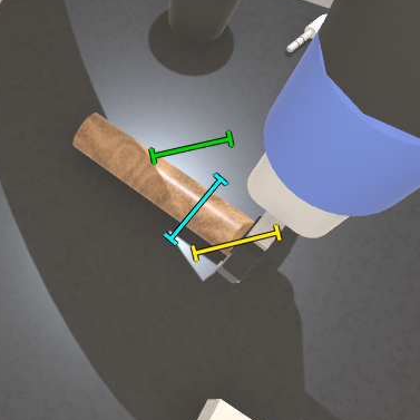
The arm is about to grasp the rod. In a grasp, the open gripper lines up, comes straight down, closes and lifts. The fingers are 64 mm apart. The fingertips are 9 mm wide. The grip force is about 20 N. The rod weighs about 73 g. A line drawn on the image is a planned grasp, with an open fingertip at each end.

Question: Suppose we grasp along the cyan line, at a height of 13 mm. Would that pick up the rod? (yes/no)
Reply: yes
